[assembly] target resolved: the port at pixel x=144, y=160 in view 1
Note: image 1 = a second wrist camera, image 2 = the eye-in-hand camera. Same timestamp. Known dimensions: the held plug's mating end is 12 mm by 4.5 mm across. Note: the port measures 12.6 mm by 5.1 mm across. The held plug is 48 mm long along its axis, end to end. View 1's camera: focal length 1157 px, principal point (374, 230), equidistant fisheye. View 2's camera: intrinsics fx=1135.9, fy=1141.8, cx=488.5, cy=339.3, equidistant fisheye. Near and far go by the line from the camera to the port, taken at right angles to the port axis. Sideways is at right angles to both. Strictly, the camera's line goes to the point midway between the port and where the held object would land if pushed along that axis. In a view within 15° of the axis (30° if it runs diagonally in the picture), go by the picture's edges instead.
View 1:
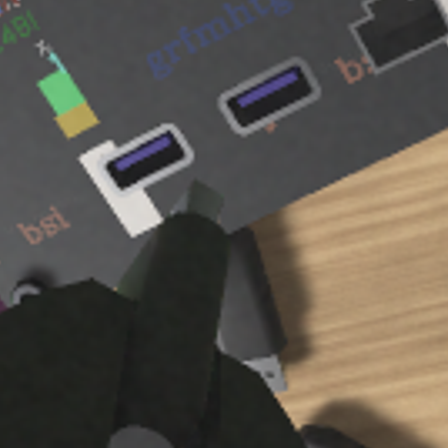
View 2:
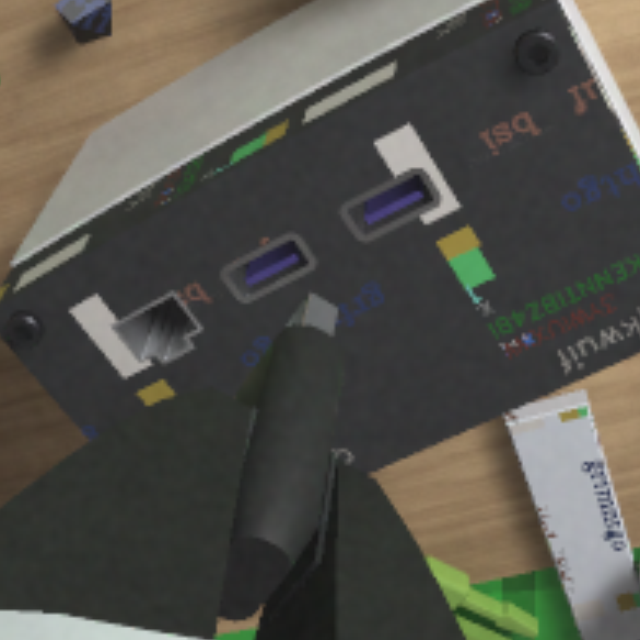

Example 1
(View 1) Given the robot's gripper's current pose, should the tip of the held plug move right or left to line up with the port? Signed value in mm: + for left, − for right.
8.6

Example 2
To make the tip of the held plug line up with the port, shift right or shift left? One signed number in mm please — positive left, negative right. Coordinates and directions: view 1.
8.6

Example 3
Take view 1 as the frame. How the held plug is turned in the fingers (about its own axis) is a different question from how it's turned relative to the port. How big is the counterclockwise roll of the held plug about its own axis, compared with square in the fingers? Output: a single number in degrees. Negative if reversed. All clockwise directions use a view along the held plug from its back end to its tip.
0

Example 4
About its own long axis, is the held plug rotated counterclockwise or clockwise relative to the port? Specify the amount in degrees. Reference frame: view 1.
counterclockwise, 26 degrees

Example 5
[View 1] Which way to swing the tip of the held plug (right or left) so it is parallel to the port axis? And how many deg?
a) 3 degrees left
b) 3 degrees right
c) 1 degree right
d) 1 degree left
b

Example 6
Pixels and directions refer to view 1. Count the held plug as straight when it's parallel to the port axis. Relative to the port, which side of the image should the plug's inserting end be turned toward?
Right

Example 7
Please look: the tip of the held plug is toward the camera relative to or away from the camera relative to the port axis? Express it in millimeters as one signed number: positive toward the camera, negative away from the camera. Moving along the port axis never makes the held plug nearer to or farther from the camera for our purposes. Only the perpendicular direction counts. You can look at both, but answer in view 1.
8.4
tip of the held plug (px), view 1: (185, 219)
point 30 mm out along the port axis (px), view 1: (102, 251)
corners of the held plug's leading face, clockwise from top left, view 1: (194, 177), (224, 195), (176, 260), (147, 243)
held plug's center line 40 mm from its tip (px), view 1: (138, 415)
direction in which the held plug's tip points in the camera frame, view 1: [-0.02, -0.50, 0.86]
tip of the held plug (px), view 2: (301, 332)
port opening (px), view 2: (390, 205)
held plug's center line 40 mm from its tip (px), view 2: (255, 525)
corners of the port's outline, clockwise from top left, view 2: (346, 210), (418, 173), (435, 200), (363, 236)
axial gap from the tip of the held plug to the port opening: 28.6 mm
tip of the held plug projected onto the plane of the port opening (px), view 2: (318, 230)
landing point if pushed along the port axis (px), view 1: (215, 136)
